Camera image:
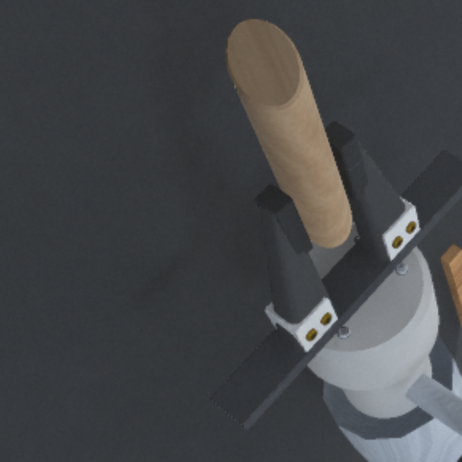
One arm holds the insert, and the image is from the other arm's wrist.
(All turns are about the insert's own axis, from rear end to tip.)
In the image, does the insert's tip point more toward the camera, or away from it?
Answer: Toward
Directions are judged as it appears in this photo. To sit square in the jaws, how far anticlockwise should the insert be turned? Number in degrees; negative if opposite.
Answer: 27
